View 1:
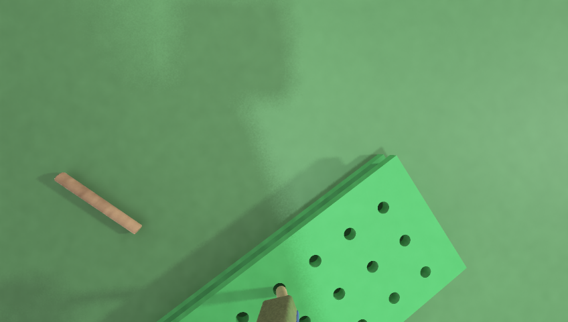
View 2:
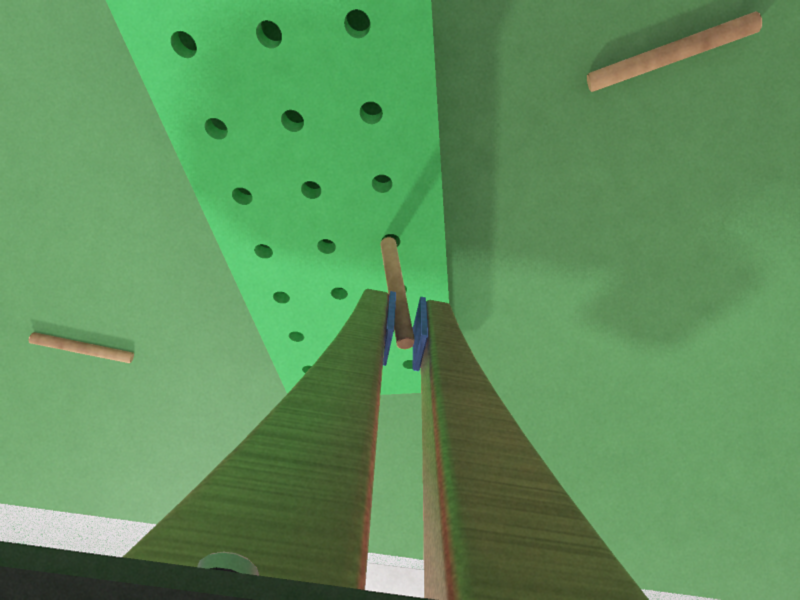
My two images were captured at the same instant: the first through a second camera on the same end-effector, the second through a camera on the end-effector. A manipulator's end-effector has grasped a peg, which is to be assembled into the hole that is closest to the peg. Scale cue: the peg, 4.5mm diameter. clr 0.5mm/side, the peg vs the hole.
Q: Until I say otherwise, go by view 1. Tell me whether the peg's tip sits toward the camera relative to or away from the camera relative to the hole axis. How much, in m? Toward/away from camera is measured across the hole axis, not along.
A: 0.0007 m away

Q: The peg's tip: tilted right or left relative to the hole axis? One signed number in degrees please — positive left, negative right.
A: 0

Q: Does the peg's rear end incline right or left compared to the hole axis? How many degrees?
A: 0°

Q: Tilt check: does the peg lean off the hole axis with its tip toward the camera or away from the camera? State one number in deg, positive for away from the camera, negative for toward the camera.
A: +9

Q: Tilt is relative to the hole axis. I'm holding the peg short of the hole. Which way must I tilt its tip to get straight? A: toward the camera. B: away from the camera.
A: A
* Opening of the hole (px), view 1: [279, 289]
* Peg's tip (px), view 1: [281, 291]
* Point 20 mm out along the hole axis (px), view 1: [287, 321]
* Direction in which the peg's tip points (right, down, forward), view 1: [-0.12, 0.09, 0.99]
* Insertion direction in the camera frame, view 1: [-0.16, -0.06, 0.98]
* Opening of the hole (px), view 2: [390, 241]
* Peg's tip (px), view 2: [388, 243]
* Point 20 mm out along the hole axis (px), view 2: [388, 288]
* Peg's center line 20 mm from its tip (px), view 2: [396, 292]
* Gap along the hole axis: 0.0004 m
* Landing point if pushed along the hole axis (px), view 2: [388, 242]
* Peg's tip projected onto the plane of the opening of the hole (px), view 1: [280, 290]

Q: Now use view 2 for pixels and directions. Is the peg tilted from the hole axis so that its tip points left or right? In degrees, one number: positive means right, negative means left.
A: -9
